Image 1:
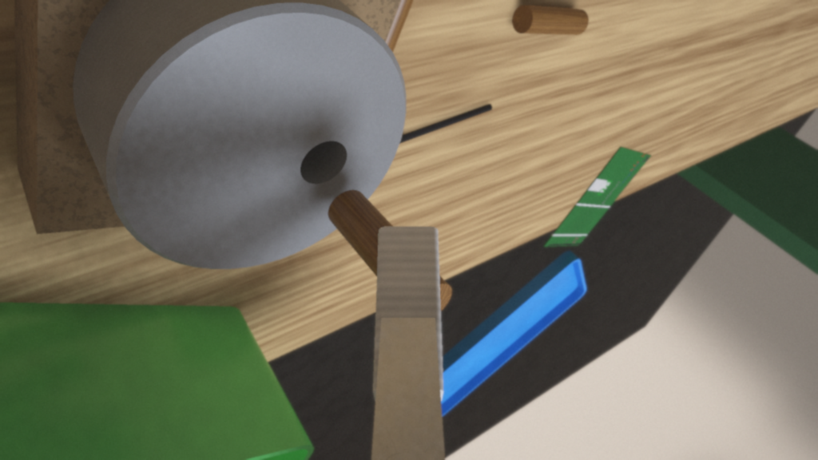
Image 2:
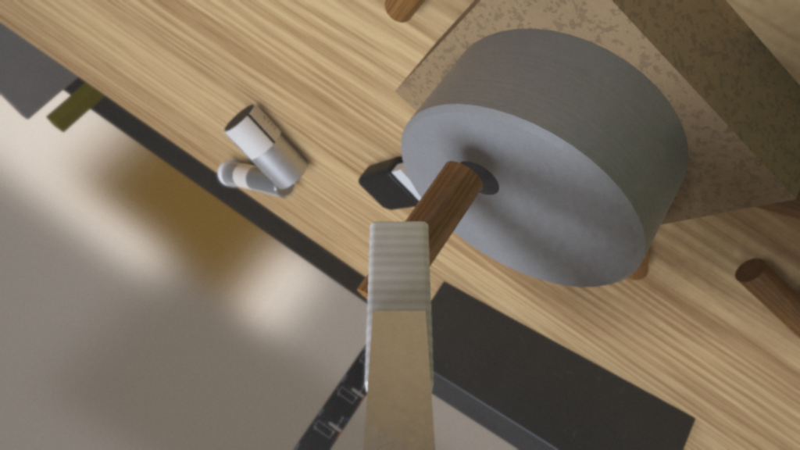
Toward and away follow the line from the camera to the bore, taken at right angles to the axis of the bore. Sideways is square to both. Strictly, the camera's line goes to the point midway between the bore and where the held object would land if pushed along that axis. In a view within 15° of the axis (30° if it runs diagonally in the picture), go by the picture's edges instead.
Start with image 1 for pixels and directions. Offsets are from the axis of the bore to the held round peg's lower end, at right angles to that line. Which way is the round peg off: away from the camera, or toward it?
away

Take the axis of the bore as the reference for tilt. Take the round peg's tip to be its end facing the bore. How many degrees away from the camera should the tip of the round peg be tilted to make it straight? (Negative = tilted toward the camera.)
-5°

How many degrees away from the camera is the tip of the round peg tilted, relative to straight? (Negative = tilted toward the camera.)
5°
